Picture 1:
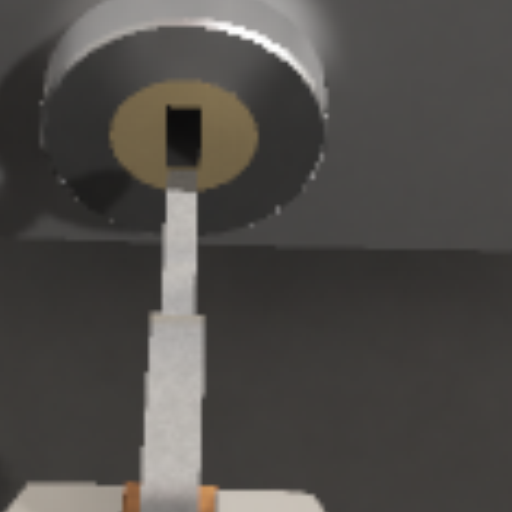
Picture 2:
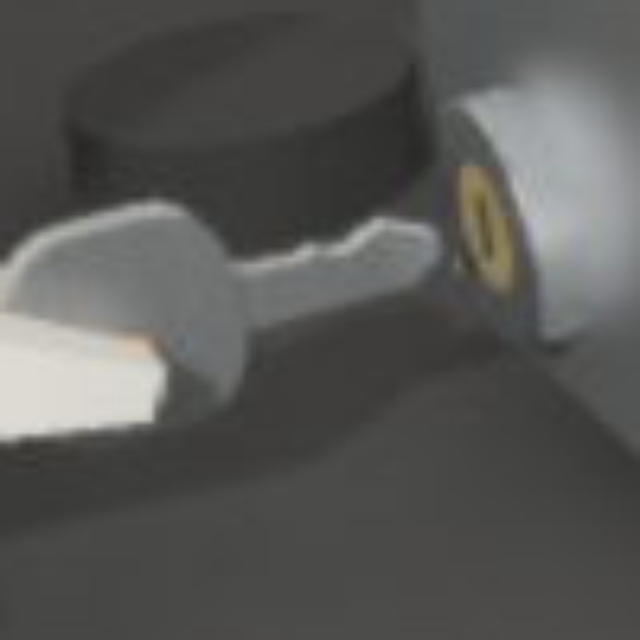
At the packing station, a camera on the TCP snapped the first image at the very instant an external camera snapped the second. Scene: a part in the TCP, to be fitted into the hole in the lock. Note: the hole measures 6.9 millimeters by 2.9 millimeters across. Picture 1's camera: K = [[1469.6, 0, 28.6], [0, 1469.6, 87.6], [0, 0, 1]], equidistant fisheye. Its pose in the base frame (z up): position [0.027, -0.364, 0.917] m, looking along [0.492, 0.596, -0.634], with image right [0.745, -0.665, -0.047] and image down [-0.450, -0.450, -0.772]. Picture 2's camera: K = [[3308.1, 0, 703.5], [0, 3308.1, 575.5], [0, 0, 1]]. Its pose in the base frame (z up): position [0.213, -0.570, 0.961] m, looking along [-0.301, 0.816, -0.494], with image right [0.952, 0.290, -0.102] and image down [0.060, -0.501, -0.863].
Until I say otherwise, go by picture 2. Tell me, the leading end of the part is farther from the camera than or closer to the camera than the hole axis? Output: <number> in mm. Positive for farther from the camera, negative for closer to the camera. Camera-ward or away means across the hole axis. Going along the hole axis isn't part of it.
0
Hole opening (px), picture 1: (183, 137)
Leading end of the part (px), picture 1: (182, 178)
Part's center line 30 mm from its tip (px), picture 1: (170, 481)
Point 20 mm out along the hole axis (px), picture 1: (177, 315)
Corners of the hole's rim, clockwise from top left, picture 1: (166, 105), (202, 106), (199, 168), (165, 167)
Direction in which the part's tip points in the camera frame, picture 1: [0.10, -0.63, 0.77]
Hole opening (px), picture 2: (485, 227)
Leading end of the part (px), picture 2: (434, 240)
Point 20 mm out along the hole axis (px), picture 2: (288, 282)
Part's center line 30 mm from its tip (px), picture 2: (133, 324)
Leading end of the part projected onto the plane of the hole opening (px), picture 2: (485, 225)
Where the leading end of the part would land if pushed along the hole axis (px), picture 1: (183, 136)
